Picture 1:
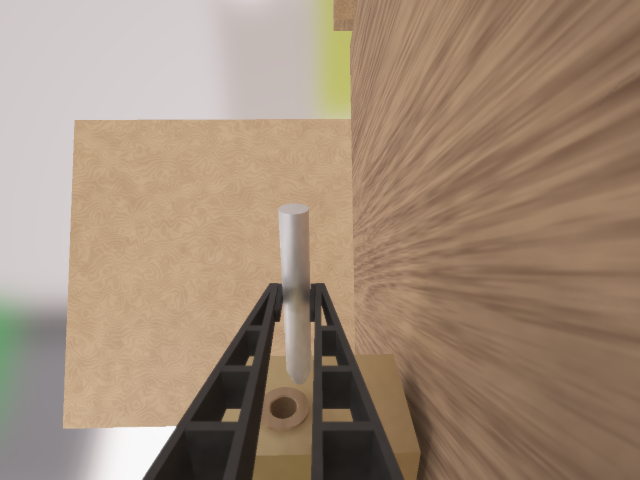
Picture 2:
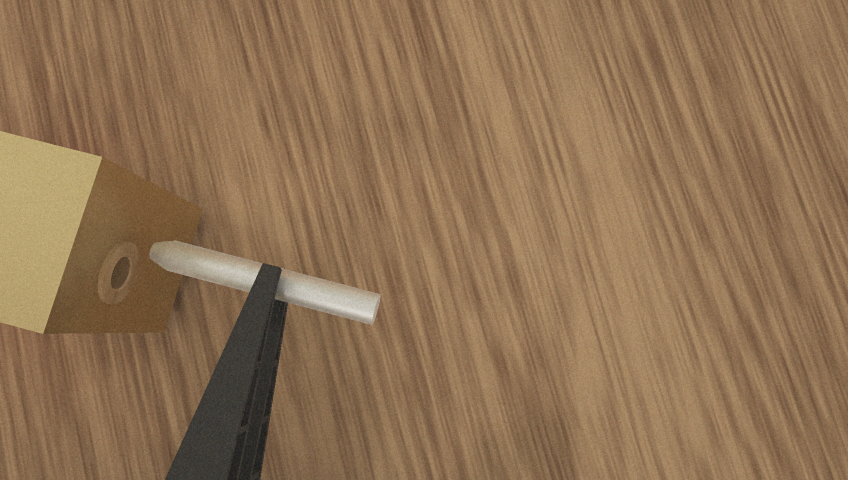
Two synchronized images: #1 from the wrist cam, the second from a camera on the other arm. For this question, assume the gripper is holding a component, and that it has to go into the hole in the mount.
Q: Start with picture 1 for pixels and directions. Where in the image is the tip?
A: (299, 379)
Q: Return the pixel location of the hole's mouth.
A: (283, 406)
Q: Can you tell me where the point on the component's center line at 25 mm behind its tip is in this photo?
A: (297, 330)
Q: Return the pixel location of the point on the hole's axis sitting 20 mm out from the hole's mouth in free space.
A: (281, 368)
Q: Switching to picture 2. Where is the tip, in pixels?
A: (154, 250)
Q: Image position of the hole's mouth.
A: (121, 273)
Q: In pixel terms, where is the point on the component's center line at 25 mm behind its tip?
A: (226, 270)
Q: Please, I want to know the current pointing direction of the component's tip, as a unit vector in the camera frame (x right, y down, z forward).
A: [-0.97, -0.25, 0.06]
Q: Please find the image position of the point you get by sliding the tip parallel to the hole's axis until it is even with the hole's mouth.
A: (139, 247)
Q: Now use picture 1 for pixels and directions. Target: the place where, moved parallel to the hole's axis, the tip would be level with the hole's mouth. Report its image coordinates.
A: (299, 388)
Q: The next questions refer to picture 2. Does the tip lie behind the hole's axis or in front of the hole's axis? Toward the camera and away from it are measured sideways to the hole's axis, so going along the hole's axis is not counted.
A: Behind
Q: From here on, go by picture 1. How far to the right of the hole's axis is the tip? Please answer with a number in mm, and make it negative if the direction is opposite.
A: 6.9
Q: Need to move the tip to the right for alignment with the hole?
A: No
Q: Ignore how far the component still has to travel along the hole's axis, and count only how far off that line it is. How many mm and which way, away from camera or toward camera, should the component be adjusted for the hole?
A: 8.9 mm toward the camera.
